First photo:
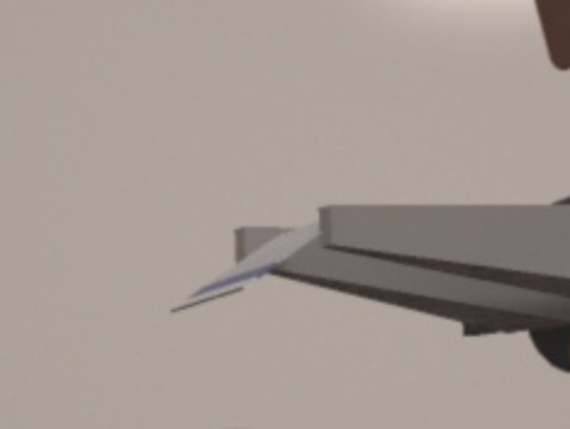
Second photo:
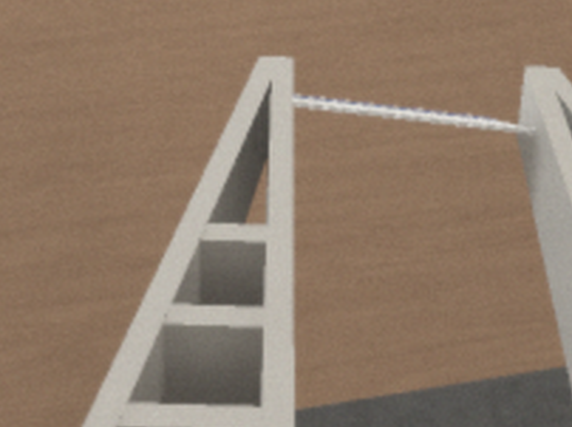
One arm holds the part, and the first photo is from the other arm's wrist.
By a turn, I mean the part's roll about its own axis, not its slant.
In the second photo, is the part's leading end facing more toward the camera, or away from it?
away
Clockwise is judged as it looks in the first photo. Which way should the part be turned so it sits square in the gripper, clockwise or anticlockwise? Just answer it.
clockwise
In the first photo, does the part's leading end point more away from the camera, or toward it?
toward
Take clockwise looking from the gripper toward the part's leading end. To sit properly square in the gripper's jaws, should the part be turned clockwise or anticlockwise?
anticlockwise
